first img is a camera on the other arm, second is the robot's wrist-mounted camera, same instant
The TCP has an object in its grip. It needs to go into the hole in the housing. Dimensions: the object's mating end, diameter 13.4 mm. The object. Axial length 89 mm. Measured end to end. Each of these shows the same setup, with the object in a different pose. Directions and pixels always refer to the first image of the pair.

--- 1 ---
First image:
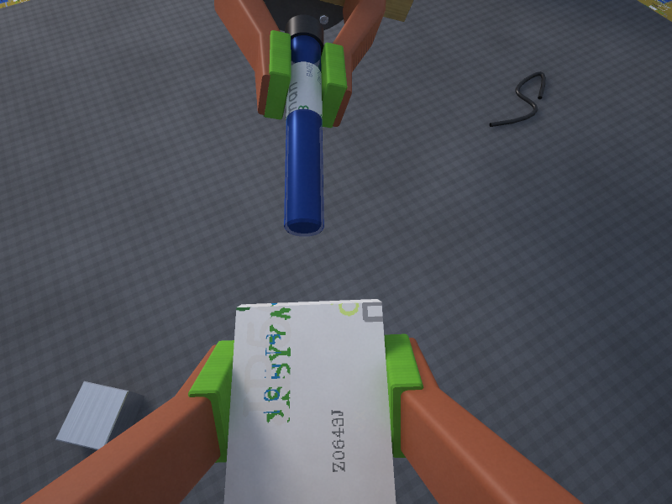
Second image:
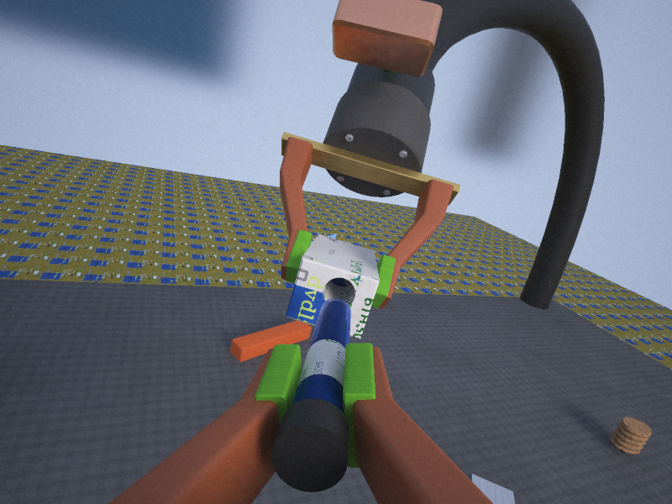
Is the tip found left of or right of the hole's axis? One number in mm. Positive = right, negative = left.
0.0
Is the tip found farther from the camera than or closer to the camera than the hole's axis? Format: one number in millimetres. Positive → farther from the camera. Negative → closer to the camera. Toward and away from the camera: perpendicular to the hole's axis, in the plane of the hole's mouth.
0.0
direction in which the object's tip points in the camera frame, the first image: [0.03, 0.94, -0.35]

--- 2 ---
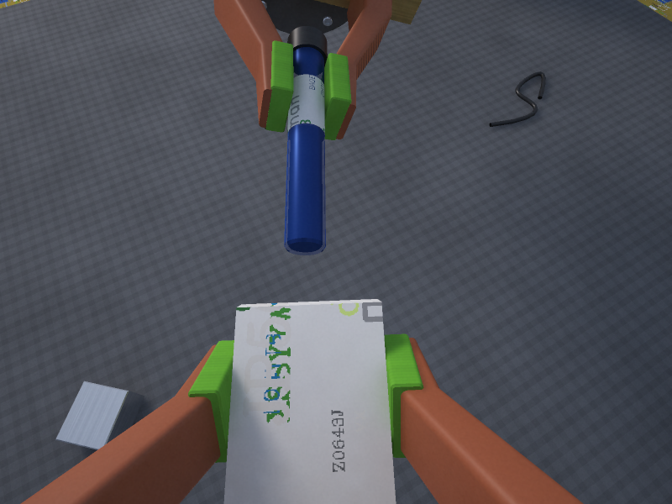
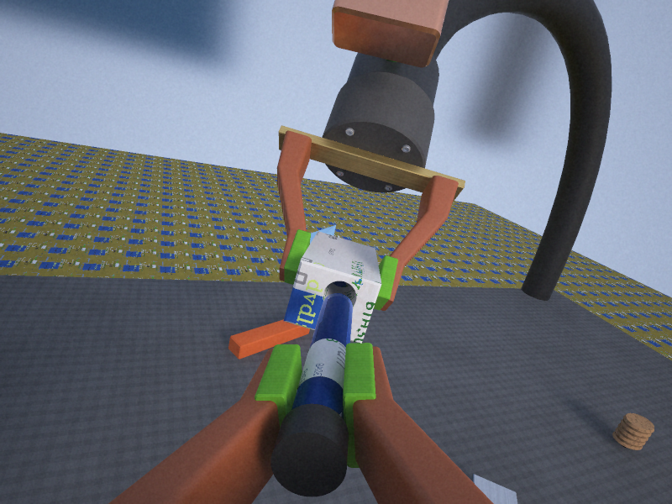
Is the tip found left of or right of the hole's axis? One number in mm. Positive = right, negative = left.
0.3
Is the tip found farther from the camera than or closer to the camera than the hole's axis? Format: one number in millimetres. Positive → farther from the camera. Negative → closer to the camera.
-2.4
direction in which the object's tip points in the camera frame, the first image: [0.02, 0.93, -0.36]

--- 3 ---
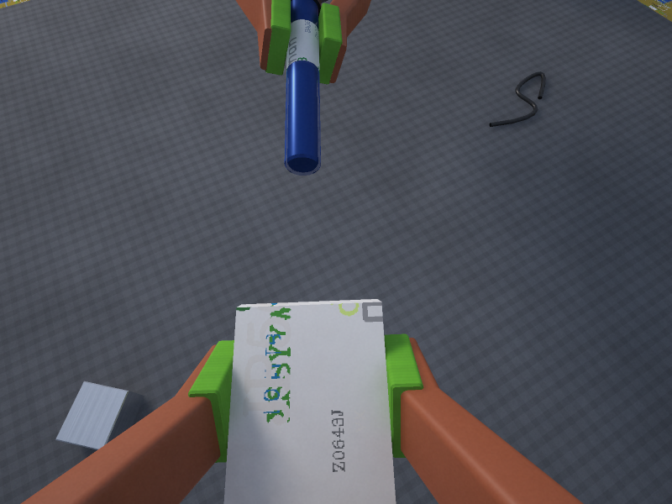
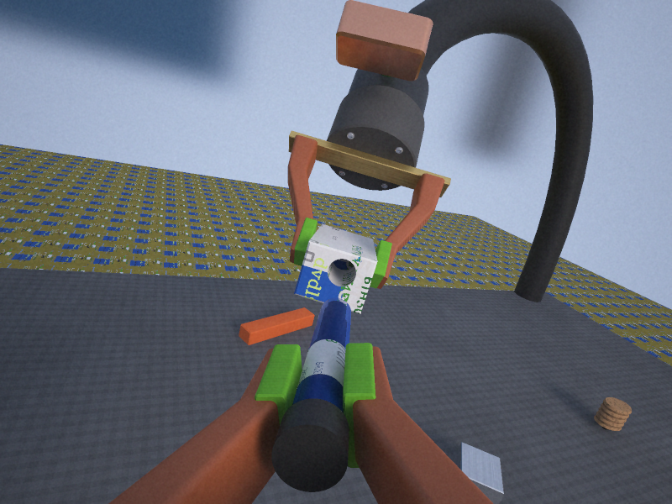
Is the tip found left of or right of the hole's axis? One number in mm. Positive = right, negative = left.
-0.5
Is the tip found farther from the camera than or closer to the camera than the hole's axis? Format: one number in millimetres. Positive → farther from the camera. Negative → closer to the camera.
3.8
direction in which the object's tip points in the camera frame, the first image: [0.03, 0.94, -0.35]

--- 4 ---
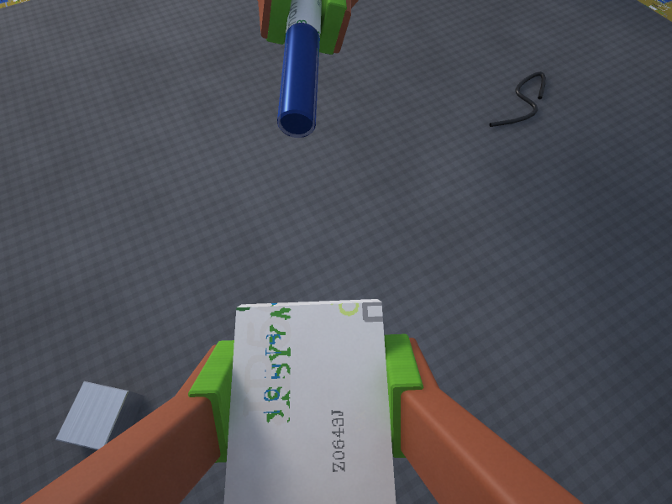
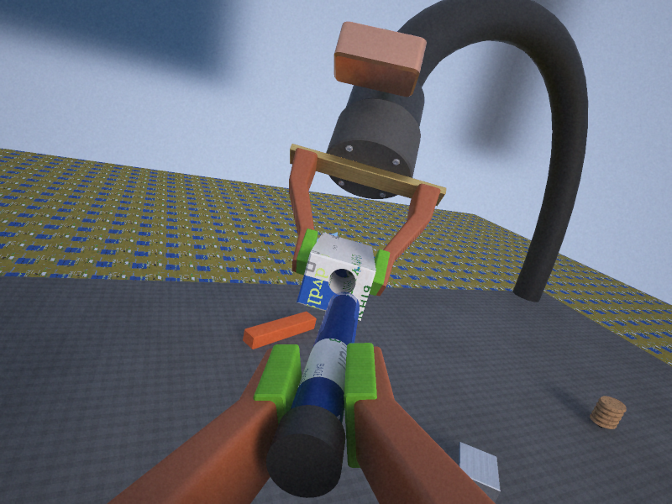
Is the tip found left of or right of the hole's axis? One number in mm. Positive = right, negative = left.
-2.8
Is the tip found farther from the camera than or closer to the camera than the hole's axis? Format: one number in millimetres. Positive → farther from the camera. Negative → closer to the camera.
-7.6
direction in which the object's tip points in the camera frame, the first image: [-0.01, 0.91, -0.41]

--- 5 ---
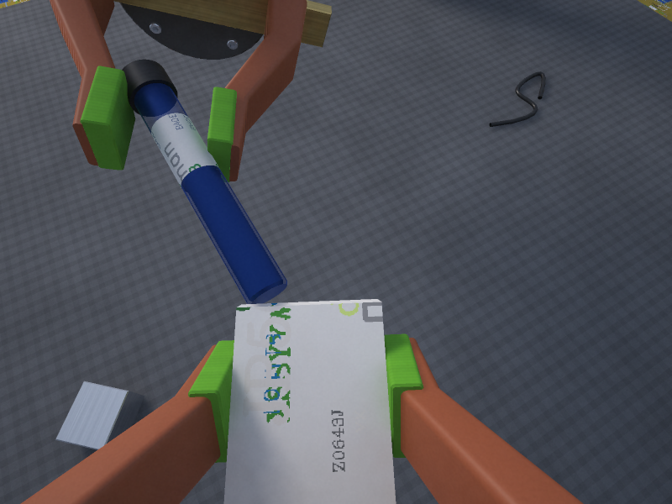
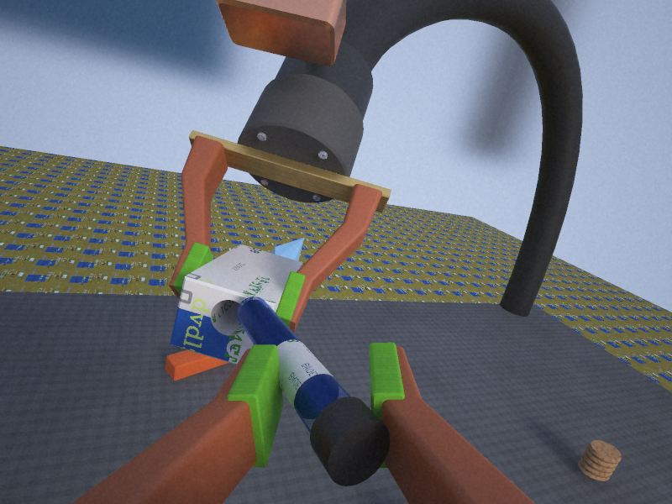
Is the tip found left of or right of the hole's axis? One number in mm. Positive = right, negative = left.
-10.5
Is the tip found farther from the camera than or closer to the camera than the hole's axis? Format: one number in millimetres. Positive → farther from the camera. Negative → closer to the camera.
-5.7
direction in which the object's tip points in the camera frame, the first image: [0.53, 0.81, -0.23]
